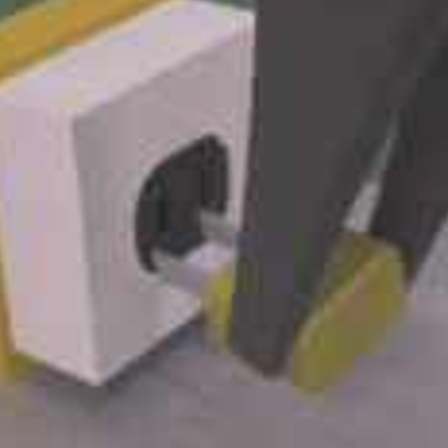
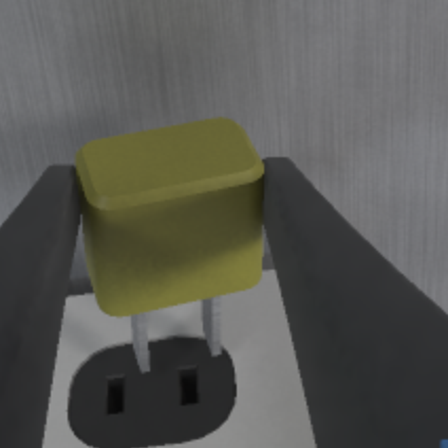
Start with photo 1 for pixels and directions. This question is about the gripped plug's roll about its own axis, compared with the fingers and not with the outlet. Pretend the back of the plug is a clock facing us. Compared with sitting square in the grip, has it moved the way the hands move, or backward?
It has moved backward, 14°.
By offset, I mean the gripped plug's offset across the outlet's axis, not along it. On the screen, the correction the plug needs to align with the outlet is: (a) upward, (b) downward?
(a) upward
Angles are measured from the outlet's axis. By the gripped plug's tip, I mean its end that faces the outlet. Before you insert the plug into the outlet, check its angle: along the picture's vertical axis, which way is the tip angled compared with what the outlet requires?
Up
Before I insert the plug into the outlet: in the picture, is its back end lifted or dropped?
Dropped
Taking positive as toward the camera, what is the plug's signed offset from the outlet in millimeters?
+0.7 mm
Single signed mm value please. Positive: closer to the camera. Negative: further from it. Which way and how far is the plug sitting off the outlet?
0.7
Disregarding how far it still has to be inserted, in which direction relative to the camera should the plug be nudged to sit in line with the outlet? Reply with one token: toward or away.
away
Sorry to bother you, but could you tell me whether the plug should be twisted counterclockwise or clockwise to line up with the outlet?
Clockwise
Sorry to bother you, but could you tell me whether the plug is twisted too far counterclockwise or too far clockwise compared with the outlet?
Counterclockwise
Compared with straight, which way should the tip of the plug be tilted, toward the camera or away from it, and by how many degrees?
Toward the camera, 6°
